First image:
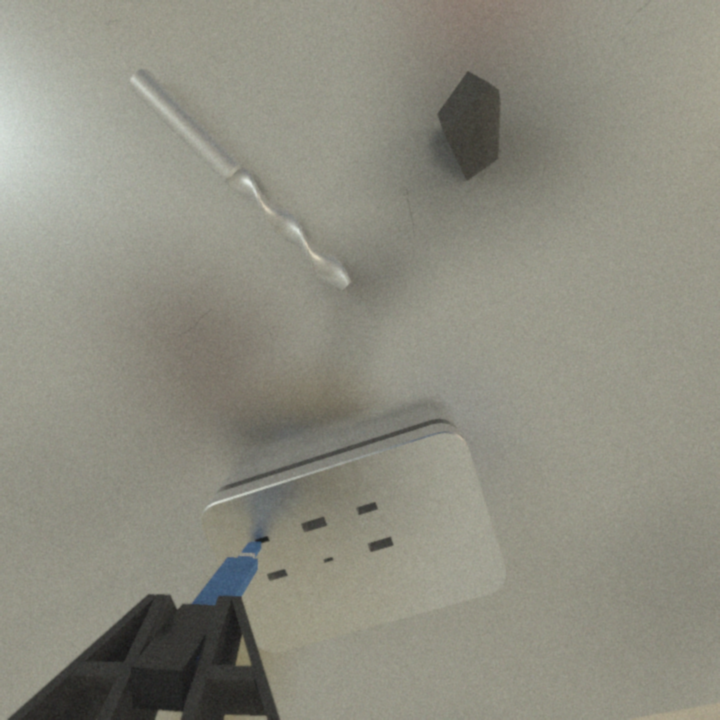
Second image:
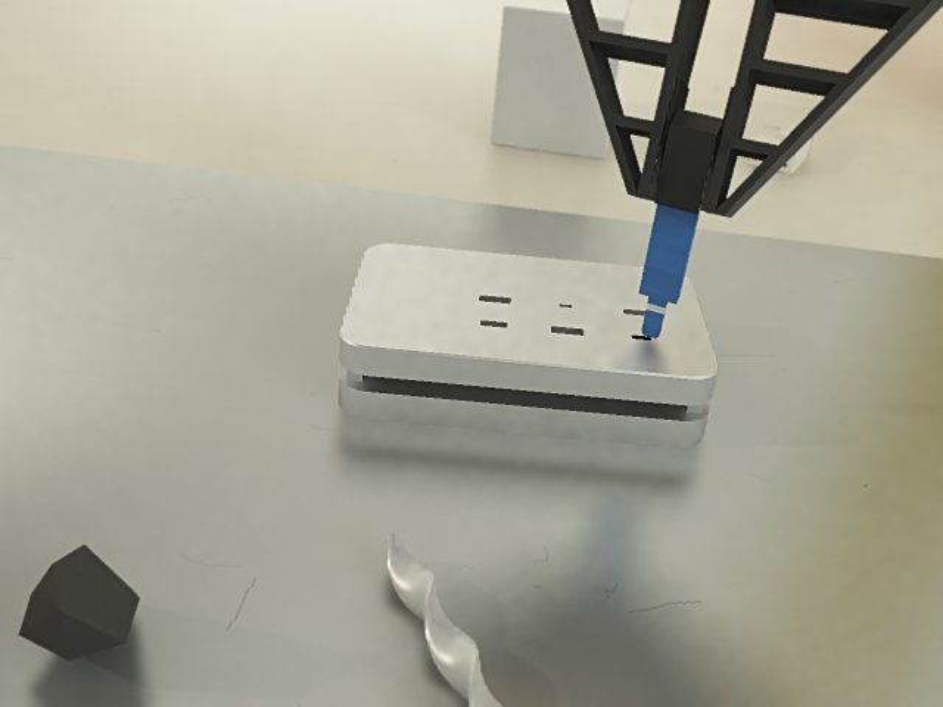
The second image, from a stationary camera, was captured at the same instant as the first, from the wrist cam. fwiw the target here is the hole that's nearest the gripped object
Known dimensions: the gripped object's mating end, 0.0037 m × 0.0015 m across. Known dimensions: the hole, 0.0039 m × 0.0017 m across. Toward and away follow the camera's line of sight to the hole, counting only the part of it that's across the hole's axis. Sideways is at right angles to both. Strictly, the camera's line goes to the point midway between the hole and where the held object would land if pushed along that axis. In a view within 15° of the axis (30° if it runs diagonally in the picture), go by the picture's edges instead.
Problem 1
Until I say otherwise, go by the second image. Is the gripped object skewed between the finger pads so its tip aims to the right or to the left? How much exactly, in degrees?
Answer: 3 degrees left

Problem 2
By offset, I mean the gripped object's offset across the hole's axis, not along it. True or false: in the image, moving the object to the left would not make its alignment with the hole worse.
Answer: True

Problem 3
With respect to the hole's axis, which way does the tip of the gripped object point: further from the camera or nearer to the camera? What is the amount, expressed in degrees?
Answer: 10 degrees further

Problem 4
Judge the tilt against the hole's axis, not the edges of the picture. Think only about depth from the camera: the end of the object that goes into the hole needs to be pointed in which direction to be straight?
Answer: Toward the camera

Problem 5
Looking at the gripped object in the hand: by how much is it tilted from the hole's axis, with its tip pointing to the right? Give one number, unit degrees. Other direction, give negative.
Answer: -1

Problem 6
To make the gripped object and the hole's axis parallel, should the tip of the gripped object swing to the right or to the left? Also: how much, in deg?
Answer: 1 degree right

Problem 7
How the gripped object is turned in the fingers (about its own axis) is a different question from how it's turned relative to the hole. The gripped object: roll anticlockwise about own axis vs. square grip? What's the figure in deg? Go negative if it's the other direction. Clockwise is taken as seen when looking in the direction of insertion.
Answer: 0

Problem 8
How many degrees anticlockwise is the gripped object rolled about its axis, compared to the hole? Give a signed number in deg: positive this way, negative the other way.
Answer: -19
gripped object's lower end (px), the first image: (255, 543)
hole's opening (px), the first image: (262, 540)
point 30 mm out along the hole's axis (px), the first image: (222, 635)
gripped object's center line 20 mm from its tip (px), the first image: (226, 587)
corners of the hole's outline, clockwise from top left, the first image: (254, 539), (267, 535), (270, 540), (256, 545)
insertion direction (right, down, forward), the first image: [0.02, -0.19, 0.98]
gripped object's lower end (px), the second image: (650, 335)
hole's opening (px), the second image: (641, 337)
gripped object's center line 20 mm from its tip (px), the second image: (668, 251)
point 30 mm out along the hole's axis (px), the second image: (667, 196)
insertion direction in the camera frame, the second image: [-0.08, 0.86, 0.50]
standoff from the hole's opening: 0.7 mm
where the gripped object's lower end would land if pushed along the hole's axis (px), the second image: (649, 338)
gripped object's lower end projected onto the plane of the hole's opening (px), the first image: (256, 542)
